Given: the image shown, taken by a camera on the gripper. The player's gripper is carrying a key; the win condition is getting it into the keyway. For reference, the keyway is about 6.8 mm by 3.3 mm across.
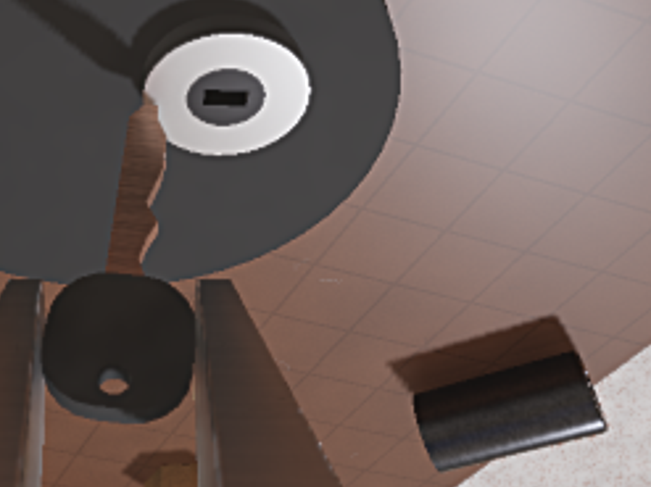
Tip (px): x=151, y=110
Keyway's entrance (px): x=225, y=97
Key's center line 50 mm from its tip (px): x=111, y=406
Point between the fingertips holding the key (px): x=119, y=304
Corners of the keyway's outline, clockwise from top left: x=204, y=89, x=249, y=90, x=246, y=106, x=202, y=104
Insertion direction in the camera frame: [0.00, -0.70, 0.71]
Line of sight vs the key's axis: 47 degrees
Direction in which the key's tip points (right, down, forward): [0.12, -0.73, 0.68]

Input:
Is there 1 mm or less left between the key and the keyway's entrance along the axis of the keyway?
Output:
Yes
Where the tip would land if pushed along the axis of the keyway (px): x=151, y=109

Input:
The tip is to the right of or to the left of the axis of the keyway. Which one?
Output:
Left

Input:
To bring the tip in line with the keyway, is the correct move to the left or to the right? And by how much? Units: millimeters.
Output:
Right, 11.6 mm

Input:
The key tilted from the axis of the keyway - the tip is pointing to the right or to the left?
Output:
Right

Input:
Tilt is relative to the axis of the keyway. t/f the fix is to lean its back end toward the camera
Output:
true

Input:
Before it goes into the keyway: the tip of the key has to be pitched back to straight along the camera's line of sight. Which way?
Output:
Away from the lens

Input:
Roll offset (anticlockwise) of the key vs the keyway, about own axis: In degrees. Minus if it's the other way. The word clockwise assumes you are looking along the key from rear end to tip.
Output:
3

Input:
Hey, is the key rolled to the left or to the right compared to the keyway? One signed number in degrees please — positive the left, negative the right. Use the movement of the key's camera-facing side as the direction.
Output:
3

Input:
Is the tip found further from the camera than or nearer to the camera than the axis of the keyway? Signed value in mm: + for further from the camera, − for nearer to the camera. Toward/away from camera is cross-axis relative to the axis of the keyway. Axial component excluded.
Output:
1.3

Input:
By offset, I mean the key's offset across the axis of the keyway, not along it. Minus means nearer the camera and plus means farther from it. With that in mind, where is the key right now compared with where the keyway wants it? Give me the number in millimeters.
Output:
+1.3 mm
